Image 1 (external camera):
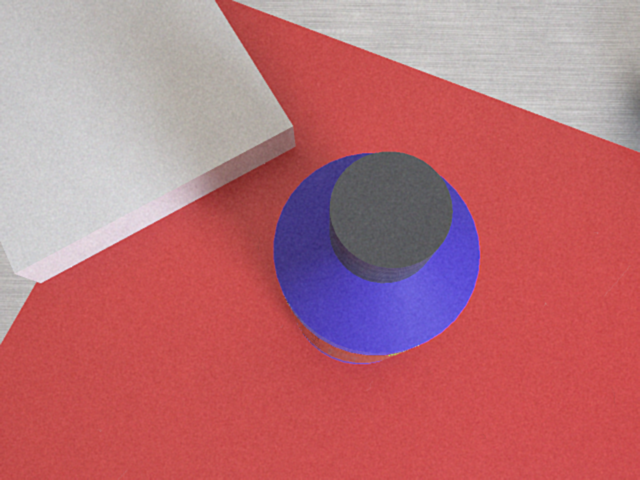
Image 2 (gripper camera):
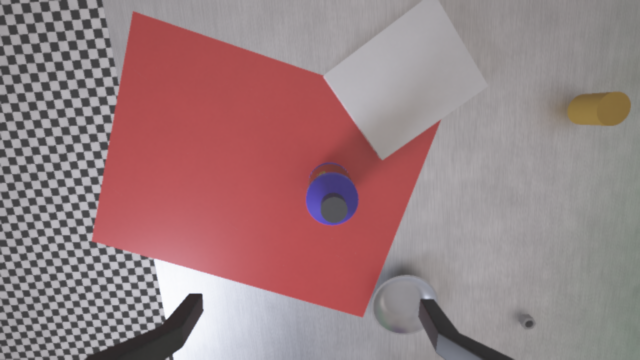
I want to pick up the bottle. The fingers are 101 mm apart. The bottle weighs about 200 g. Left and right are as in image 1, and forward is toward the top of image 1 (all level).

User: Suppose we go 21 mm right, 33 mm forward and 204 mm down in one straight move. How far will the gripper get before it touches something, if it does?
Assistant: All the way
